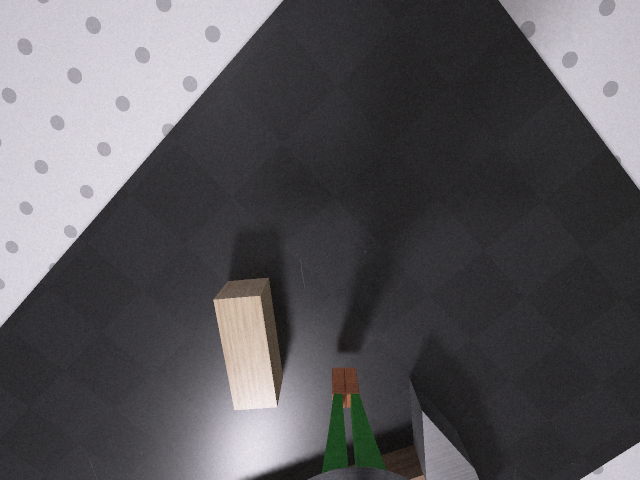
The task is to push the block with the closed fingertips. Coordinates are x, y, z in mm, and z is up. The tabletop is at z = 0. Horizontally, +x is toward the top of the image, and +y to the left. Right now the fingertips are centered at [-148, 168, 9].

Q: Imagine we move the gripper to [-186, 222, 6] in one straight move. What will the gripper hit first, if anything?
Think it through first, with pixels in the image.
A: Path of the gripper's tip: [343, 373] to [251, 425]
Height above the table: 9 mm to 6 mm
Nothing is in the way.
Answer: Nothing
